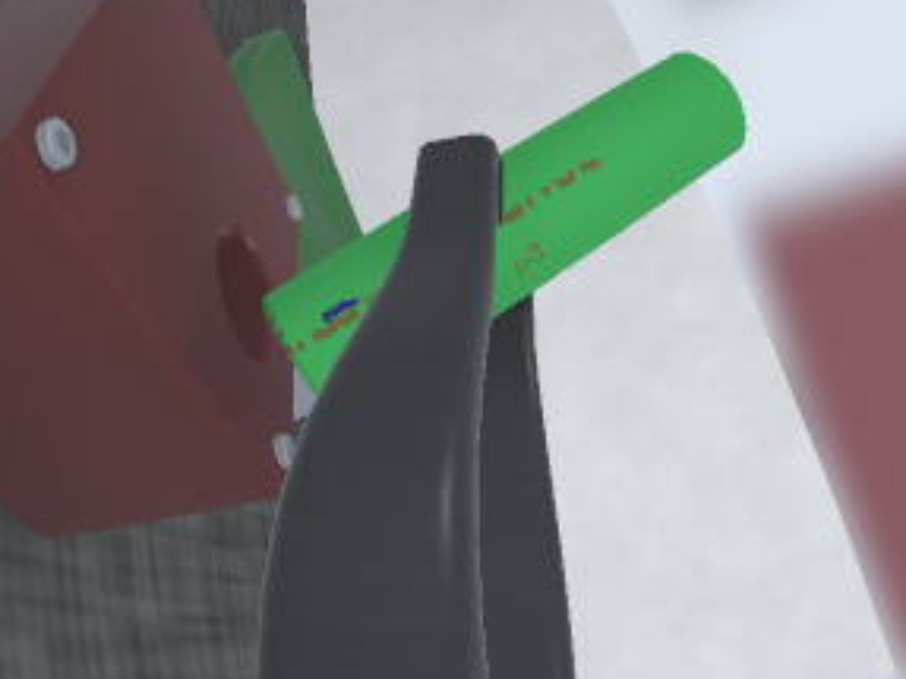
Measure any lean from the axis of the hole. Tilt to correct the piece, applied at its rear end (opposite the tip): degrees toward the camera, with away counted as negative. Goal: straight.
18°

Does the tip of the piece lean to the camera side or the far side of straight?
It leans to the camera side, by 18°.

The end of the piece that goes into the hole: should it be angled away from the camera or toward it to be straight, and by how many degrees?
Away from the camera, 18°

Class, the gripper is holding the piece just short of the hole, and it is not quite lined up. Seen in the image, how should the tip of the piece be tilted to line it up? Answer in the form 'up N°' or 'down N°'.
up 16°

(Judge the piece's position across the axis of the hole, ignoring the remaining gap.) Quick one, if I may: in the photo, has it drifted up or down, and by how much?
Down, 13.3 mm

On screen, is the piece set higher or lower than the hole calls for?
lower

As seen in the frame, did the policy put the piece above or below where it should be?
Below

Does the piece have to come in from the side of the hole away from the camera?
No
